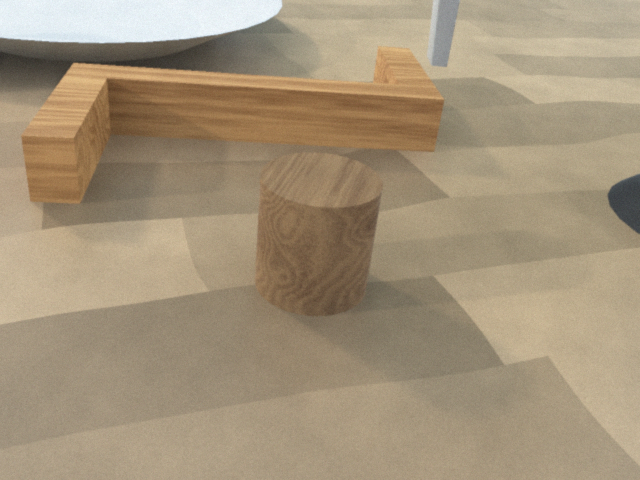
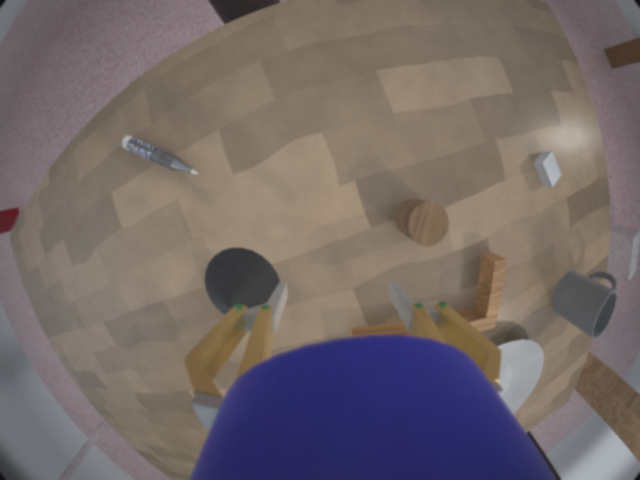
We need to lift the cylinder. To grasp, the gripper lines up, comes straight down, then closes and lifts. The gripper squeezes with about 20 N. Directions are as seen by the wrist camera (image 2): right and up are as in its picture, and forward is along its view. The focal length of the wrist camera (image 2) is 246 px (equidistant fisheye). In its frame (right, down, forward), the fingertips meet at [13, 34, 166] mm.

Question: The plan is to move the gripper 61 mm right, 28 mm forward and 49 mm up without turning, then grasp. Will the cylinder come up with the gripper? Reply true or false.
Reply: true

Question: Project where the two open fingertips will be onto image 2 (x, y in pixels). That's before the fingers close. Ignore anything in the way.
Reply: [367, 221] and [446, 222]

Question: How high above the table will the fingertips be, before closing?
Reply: 24 mm

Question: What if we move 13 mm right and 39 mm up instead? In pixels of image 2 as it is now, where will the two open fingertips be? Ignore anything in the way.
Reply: [305, 232] and [407, 232]
